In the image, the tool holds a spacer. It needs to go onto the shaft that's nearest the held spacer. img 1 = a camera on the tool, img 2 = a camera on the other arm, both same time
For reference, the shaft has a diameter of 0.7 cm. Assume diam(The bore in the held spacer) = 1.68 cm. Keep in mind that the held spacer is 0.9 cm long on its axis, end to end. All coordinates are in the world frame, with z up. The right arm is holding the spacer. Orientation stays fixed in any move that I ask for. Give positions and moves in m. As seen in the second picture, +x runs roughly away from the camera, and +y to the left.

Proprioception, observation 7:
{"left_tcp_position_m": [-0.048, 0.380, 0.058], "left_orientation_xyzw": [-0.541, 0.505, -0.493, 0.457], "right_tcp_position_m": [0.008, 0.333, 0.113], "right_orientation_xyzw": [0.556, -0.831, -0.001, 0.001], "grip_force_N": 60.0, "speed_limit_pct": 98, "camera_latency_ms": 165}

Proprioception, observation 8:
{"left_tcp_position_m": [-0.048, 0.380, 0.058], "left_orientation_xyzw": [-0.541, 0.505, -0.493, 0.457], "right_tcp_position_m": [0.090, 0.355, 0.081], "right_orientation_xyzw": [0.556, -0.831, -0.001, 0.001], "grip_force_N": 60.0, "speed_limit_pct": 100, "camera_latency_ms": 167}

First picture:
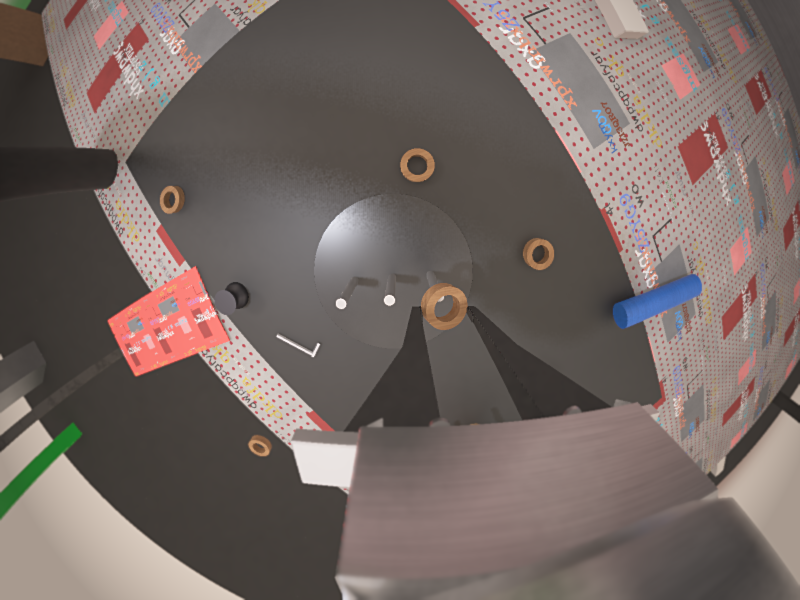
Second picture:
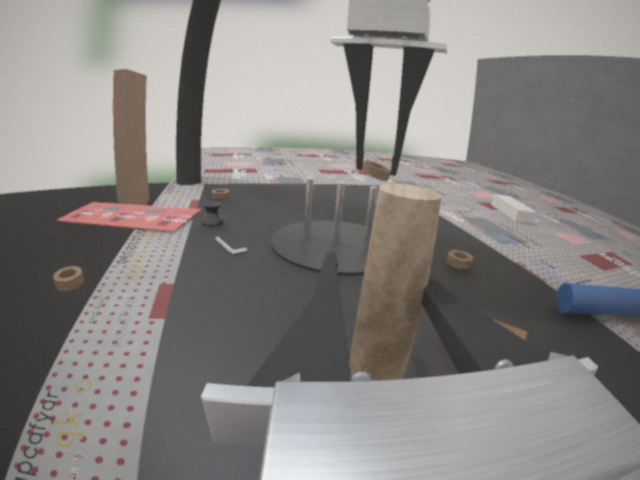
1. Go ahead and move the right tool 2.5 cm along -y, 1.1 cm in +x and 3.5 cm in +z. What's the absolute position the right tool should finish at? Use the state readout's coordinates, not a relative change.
[0.101, 0.330, 0.116]
